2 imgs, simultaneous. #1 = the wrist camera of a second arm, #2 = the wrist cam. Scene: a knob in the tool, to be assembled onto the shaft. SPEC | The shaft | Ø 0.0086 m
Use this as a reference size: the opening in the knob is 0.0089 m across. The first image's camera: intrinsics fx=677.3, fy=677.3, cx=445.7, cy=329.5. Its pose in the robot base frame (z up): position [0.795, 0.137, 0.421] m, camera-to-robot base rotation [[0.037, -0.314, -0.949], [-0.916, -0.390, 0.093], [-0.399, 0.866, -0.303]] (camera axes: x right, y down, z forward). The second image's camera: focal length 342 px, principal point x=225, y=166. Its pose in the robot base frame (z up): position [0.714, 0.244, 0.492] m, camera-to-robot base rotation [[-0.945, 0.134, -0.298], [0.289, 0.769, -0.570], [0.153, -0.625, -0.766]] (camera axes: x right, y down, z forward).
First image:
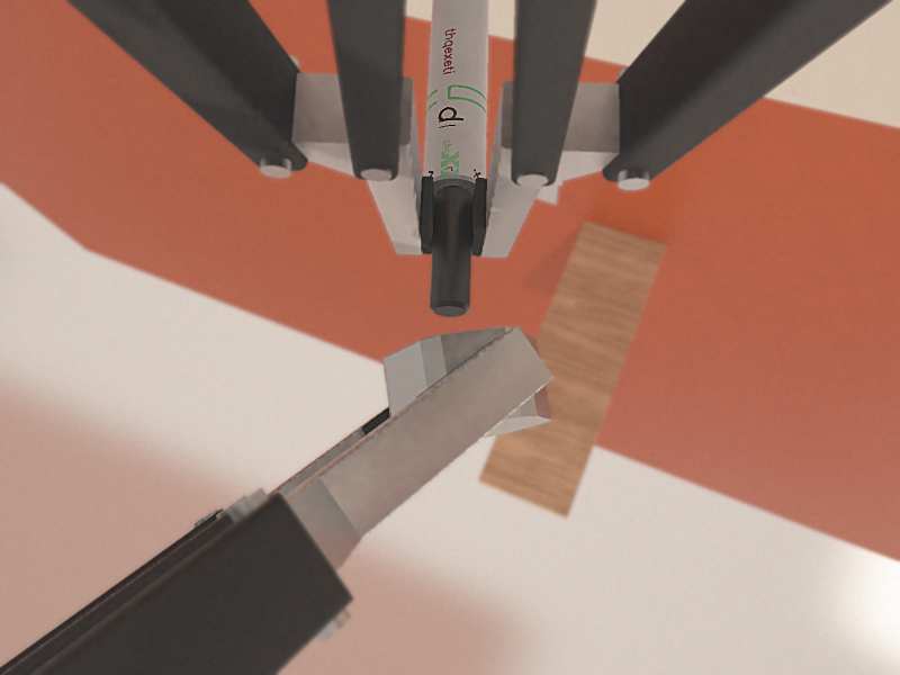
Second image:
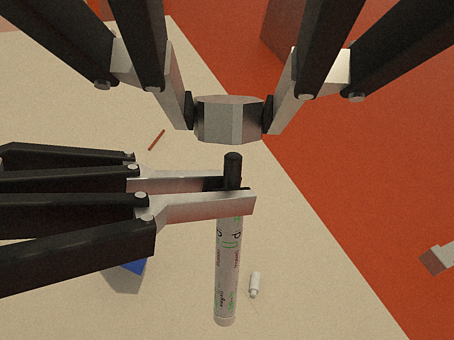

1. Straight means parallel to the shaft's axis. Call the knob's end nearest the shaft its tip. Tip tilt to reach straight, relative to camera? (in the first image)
4° away from the camera.
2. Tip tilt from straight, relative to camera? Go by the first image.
4° toward the camera.
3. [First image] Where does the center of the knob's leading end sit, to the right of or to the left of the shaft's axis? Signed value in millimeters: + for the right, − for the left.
2.3
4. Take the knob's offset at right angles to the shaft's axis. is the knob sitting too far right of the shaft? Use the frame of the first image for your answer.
yes
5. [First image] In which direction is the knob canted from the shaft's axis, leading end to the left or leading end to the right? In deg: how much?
11 deg left
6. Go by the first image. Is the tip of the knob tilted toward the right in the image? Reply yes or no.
no
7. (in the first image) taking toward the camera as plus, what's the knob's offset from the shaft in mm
+2.3 mm
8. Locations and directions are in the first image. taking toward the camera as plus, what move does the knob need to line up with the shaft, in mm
-2.3 mm
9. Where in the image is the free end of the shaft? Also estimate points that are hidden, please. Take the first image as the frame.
x=449, y=311
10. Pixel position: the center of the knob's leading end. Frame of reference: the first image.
x=459, y=349
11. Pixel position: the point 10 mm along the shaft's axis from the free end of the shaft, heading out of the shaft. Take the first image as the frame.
x=448, y=357
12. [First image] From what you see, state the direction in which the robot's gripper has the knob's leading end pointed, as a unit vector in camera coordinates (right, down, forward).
[-0.16, -0.95, 0.25]
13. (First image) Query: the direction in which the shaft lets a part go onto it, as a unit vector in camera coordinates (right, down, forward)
[0.04, -0.95, 0.32]
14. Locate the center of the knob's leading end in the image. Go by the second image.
x=227, y=136
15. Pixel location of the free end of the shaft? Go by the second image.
x=233, y=155
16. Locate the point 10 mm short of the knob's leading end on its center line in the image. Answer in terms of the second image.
x=228, y=114
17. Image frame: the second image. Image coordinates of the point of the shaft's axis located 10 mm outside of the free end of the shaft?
x=234, y=135
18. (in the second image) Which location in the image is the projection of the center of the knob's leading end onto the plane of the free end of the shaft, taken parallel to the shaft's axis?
x=226, y=153
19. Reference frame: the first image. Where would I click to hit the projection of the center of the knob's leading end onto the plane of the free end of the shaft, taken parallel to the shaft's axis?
x=461, y=308
